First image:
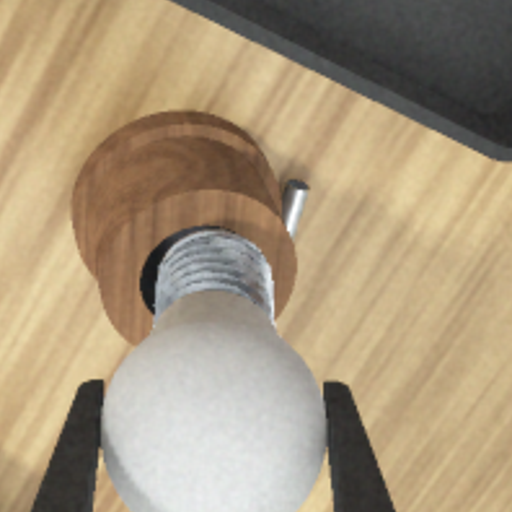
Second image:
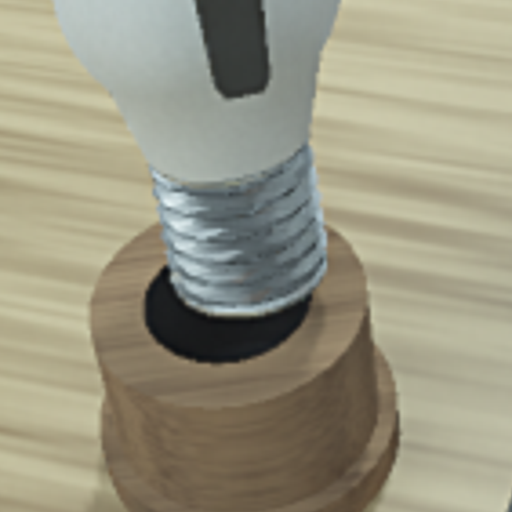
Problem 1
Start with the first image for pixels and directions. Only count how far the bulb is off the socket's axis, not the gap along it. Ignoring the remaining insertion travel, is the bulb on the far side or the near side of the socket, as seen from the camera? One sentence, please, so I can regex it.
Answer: It is on the near side.
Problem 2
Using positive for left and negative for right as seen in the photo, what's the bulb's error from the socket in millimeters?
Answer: -2.2 mm
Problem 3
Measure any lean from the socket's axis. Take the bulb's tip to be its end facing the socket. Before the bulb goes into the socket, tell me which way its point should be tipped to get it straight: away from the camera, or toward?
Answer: Toward
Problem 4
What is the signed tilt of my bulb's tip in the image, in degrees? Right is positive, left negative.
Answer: 11°
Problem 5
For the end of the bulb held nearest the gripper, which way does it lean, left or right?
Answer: left
